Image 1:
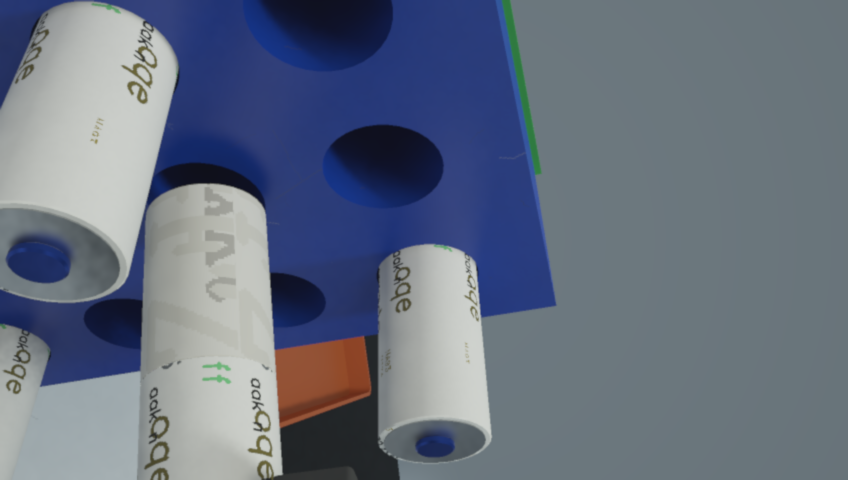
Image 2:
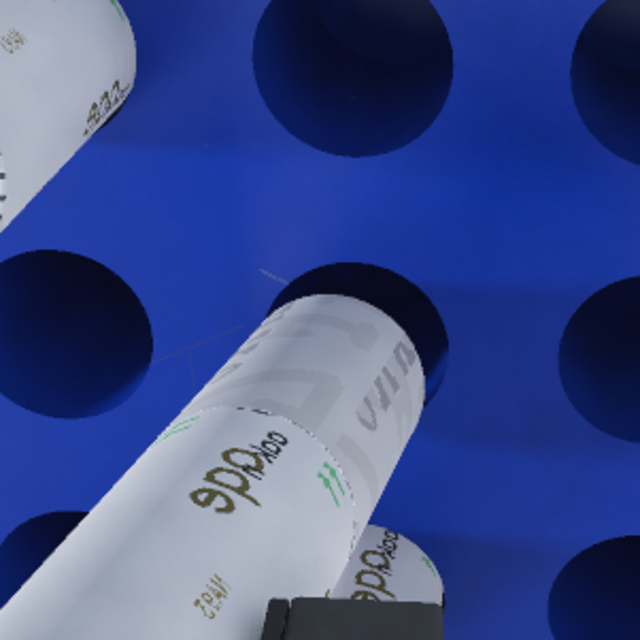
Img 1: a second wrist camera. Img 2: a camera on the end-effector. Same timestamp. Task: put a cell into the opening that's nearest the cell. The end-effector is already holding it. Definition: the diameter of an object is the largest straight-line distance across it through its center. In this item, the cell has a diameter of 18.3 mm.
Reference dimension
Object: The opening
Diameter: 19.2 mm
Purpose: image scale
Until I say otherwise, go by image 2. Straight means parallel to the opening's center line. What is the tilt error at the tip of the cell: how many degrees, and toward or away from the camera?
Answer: 5° away from the camera
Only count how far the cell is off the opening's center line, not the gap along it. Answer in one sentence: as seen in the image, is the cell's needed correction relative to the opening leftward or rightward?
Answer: Its needed correction is rightward.
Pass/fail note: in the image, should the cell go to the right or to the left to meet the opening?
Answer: To the right
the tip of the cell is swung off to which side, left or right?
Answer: right
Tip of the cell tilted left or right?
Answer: Right
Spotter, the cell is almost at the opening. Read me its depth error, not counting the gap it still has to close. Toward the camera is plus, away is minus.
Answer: -1.7 mm
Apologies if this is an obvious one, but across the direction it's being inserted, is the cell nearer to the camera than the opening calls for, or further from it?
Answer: further
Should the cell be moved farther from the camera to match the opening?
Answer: No
